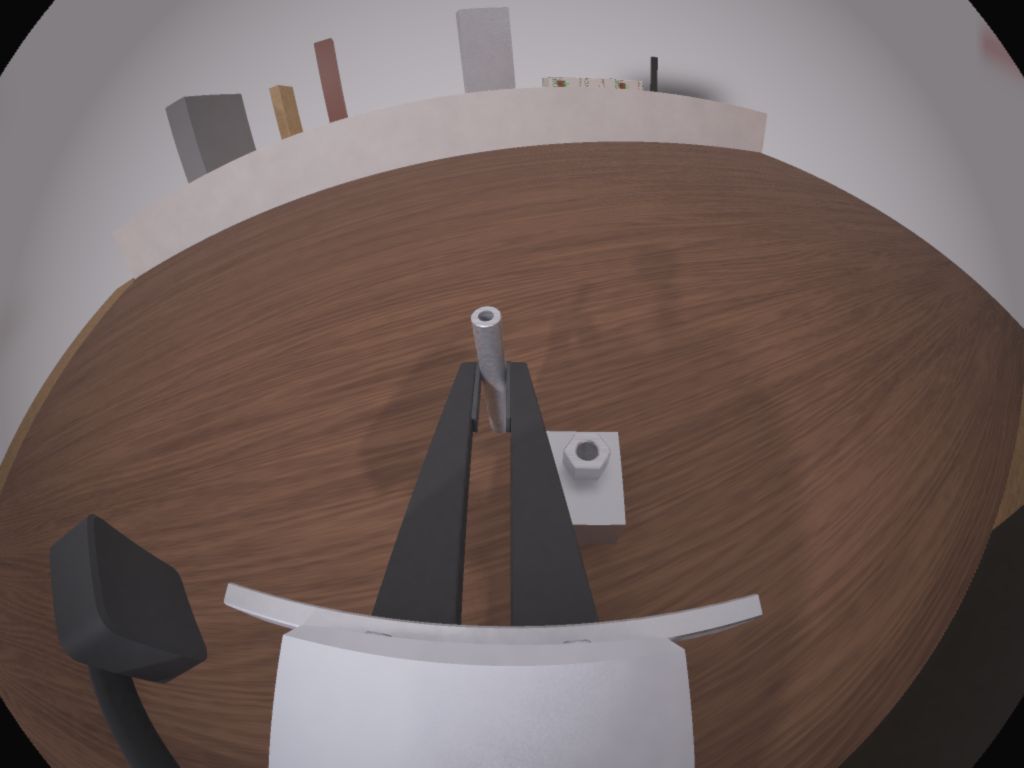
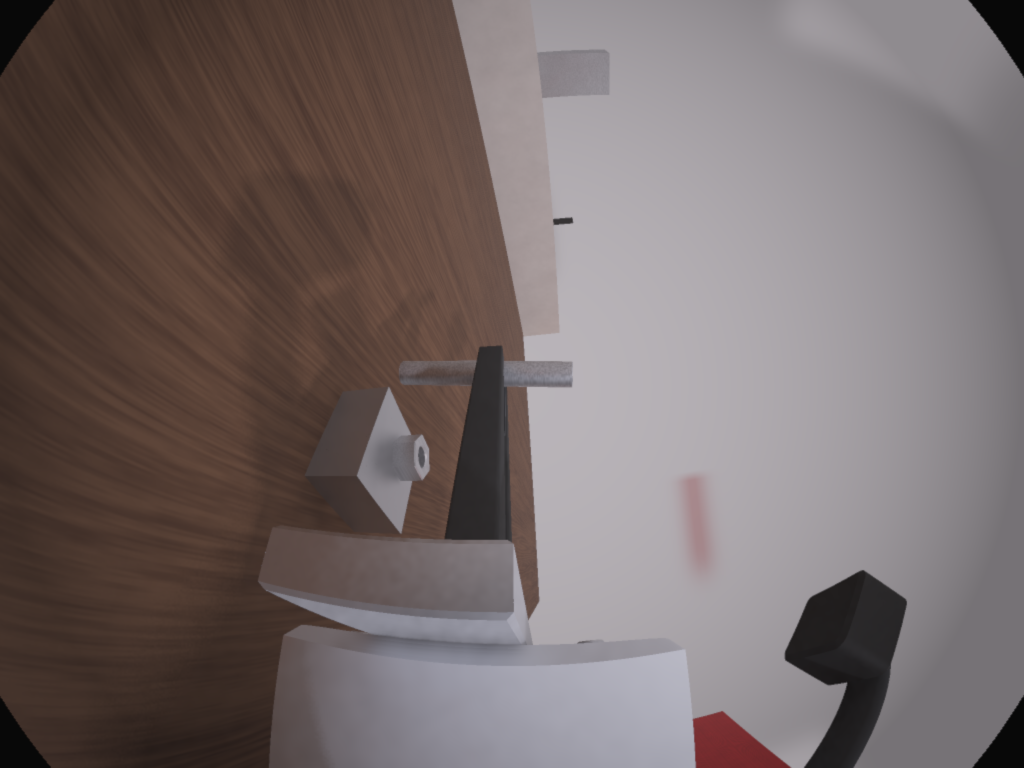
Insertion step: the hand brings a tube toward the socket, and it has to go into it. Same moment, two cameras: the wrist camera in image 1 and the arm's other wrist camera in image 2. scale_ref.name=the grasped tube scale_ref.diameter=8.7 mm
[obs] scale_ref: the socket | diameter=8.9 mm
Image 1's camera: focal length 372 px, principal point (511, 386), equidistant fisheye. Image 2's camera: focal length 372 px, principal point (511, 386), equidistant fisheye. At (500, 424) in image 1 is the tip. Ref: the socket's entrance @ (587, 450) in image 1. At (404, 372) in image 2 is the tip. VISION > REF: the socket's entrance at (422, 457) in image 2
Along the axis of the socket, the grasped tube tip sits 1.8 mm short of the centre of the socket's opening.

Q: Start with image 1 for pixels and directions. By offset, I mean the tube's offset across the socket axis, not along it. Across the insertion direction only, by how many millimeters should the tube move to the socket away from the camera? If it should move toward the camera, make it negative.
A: -12.7 mm
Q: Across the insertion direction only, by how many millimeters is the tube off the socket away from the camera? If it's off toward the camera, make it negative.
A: +12.7 mm
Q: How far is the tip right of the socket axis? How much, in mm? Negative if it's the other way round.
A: -34.9
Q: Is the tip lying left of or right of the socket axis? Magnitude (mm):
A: left, 34.9 mm
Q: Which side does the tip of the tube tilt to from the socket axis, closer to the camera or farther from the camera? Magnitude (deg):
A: farther, 7°
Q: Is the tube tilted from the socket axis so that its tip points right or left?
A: left
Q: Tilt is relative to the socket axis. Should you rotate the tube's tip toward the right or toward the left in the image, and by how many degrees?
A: Toward the right, 2°
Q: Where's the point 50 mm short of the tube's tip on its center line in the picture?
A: (489, 341)
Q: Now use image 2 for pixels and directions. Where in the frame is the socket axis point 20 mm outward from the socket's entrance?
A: (469, 454)
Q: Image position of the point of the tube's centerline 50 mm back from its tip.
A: (541, 374)
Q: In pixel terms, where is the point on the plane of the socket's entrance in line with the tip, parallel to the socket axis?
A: (399, 373)
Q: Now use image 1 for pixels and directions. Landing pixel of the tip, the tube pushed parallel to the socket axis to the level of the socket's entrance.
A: (501, 426)
